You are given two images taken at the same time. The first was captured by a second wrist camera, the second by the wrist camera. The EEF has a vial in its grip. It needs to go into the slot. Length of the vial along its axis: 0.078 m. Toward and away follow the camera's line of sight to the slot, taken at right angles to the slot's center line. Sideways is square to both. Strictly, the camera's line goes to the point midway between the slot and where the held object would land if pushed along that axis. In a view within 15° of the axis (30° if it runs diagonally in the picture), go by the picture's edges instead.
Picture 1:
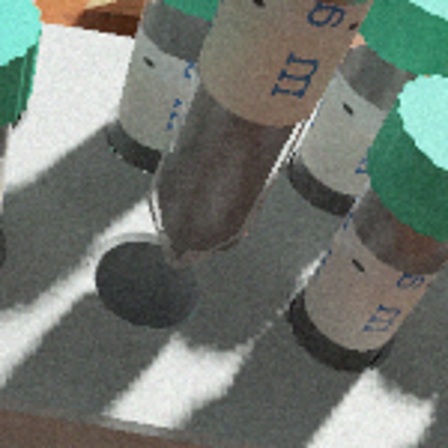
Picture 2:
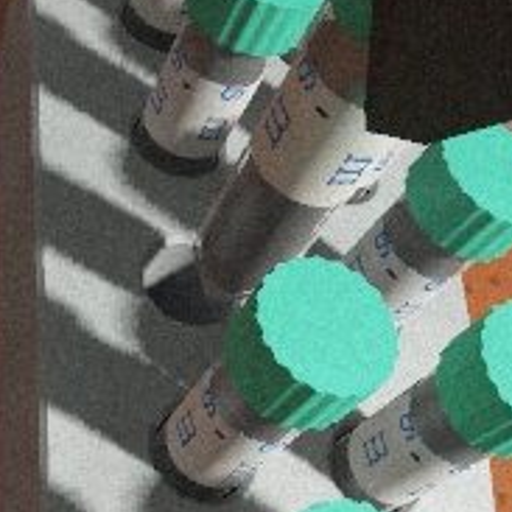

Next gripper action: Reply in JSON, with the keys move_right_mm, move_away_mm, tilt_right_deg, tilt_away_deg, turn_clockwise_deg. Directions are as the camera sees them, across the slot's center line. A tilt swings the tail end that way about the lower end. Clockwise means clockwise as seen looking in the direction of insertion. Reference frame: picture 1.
{"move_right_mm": -2.6, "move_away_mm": -3.2, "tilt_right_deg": -2, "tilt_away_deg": 2, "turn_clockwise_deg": 0}
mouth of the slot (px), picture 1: (148, 279)
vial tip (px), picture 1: (176, 258)
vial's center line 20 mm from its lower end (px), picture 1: (215, 174)
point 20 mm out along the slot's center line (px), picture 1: (180, 192)
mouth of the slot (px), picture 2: (192, 281)
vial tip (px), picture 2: (214, 292)
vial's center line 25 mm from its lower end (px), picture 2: (269, 212)
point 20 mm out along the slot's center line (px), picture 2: (235, 215)
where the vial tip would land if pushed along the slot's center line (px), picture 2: (209, 300)
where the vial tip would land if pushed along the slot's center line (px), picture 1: (171, 269)
